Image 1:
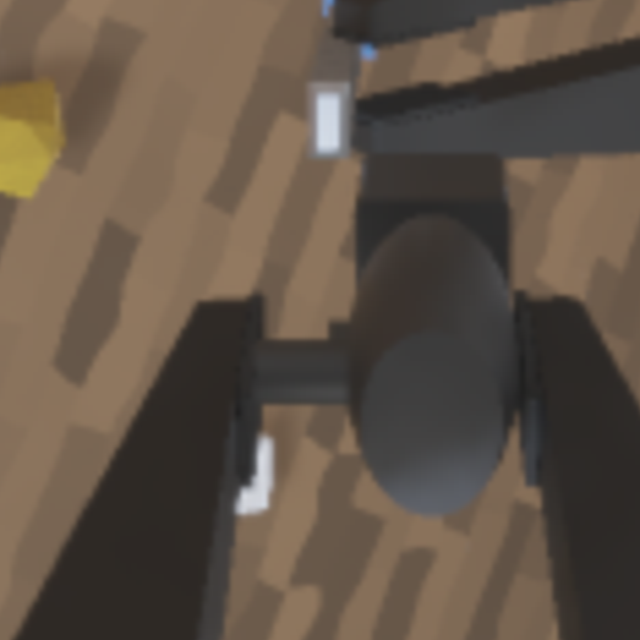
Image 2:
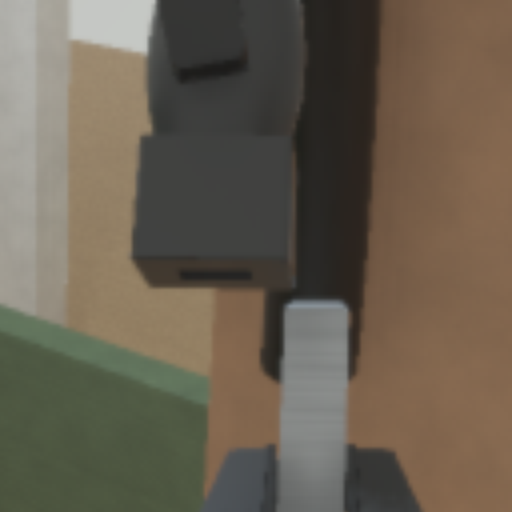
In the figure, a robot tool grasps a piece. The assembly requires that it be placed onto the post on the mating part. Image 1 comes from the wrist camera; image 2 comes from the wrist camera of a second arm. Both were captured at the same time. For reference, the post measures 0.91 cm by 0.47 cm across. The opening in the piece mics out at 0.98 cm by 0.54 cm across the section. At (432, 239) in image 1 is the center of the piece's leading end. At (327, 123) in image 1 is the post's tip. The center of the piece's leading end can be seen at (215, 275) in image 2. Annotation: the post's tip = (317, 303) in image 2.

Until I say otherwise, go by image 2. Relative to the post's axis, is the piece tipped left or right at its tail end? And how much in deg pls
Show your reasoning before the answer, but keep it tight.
Leading end at (215, 275)
20 mm back along its center line: (222, 137)
If it were straight, that would be at (224, 136)
The difference has a component of 1.9 px left
At about 7.1 px/mm, that's 1.9 / 7.1 = 0.3 mm
Its tail end leans asin(0.3 / 20) = 1° that way, so its leading end points right
=> 1 degree left
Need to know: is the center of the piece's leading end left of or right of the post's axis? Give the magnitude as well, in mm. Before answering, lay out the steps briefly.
Leading end at (215, 275), post at (317, 303)
Gap along the axis ≈ 1.0 mm
Pushed straight on, it lands at (215, 282)
Its miss has a component of 103.2 px left
Scale that way ≈ 7.14 px/mm
Offset = 103.2 / 7.14 = 14.5 mm
=> 14.5 mm left
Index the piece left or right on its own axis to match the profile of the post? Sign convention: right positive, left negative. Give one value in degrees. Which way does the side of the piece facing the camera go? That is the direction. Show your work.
Across its leading end, its midline runs from (139, 274) to (292, 276)
Matched to the post, that would run from (139, 274) to (292, 275)
So it's rolled about 1° right
=> -1
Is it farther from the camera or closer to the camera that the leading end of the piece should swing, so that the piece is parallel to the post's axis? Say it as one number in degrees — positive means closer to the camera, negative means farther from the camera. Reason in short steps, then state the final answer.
Leading end at (215, 275)
20 mm back along its center line: (222, 137)
If it were straight, that would be at (224, 136)
The difference has a component of 0.8 px farther from the camera
At about 2.44 px/mm, that's 0.8 / 2.44 = 0.3 mm
Its tail end leans asin(0.3 / 20) = 1° that way, so its leading end points closer to the camera
=> -1
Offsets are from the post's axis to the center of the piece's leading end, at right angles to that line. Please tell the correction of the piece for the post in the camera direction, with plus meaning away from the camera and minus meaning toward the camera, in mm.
+11.1 mm
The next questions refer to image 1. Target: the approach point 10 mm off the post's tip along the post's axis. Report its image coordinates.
(323, 146)
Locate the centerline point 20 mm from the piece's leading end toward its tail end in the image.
(432, 304)
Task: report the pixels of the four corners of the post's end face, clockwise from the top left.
(317, 94), (338, 94), (337, 151), (317, 151)
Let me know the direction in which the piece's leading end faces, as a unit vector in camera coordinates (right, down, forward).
[0.02, -0.17, 0.99]
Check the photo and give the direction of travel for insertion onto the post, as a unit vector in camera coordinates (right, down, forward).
[0.00, -0.15, 0.99]
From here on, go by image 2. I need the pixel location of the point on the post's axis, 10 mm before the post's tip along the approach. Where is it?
(319, 237)
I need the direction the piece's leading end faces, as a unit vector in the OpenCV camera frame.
[-0.02, 0.94, -0.33]
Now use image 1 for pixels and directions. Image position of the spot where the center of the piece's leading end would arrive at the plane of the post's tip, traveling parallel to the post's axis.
(432, 236)
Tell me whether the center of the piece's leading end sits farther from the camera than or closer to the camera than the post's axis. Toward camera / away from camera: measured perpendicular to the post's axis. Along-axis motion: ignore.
farther
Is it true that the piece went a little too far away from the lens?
Yes
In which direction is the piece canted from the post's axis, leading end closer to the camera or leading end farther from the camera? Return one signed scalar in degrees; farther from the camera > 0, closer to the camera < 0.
-1
